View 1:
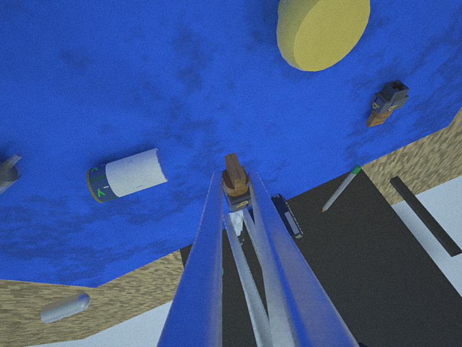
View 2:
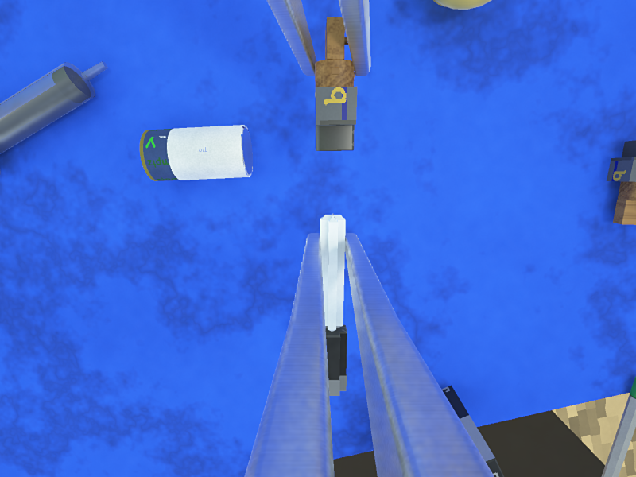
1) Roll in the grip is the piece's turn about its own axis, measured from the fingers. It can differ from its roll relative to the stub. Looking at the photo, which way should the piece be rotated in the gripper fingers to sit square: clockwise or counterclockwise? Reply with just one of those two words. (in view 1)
clockwise
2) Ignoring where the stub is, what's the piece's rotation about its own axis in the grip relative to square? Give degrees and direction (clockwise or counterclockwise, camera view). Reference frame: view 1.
20° counterclockwise
